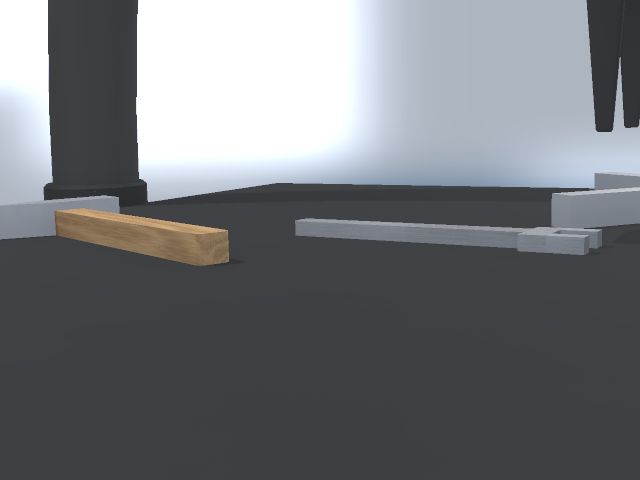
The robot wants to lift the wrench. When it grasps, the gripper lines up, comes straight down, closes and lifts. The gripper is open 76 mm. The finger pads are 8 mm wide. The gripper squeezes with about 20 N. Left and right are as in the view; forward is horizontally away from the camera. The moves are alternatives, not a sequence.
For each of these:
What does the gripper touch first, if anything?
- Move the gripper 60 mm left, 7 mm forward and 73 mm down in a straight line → The table
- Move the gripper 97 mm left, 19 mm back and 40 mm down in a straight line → Nothing
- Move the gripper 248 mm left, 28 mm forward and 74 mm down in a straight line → The hammer
